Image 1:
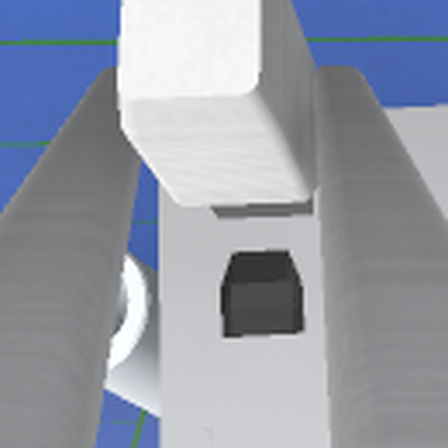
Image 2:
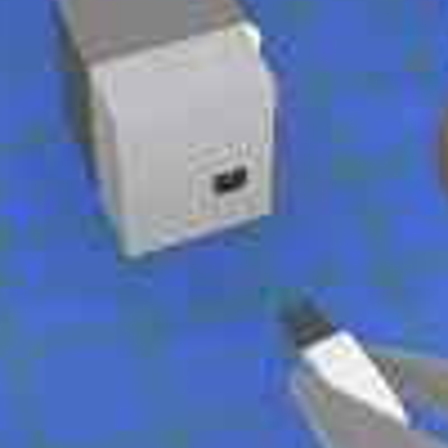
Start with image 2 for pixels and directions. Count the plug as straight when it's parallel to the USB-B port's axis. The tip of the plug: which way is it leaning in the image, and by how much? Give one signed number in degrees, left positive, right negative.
8°

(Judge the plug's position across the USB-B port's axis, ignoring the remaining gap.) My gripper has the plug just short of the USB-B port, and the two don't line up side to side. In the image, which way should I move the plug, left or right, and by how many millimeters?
Right, 0.7 mm

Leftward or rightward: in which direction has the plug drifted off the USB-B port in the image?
Leftward
